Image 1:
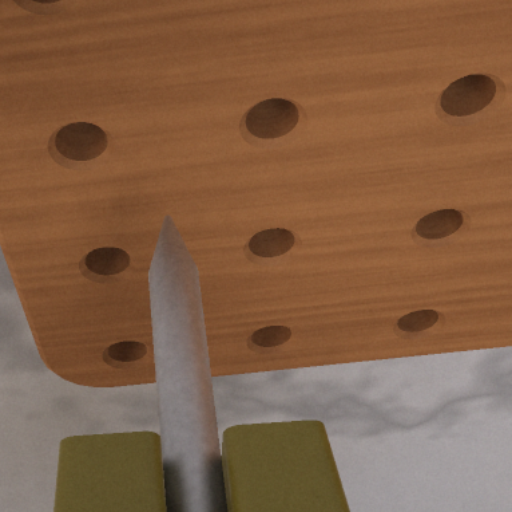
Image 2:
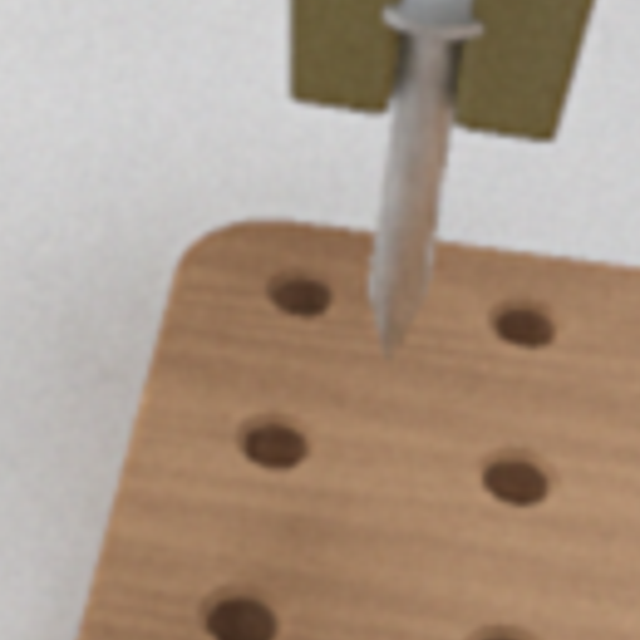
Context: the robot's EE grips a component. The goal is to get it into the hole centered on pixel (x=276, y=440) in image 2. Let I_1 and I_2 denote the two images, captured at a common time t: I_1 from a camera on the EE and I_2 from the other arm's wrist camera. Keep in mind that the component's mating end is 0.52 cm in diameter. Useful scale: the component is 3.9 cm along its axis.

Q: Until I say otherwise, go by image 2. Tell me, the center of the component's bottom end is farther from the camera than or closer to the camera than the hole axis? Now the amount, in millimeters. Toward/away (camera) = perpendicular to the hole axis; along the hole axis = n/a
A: 0.5 mm closer
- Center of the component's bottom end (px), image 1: (167, 217)
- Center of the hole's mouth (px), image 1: (81, 146)
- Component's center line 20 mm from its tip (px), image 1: (183, 375)
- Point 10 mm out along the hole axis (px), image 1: (82, 208)
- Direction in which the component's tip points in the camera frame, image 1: [-0.05, -0.75, 0.66]
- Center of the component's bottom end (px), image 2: (388, 357)
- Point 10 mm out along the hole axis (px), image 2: (284, 361)
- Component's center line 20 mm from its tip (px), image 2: (413, 180)
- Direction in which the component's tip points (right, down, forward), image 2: [-0.03, 0.78, 0.62]
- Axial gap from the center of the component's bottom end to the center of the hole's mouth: 12.5 mm
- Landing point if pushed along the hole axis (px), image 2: (374, 457)
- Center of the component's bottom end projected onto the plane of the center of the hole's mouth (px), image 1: (159, 139)
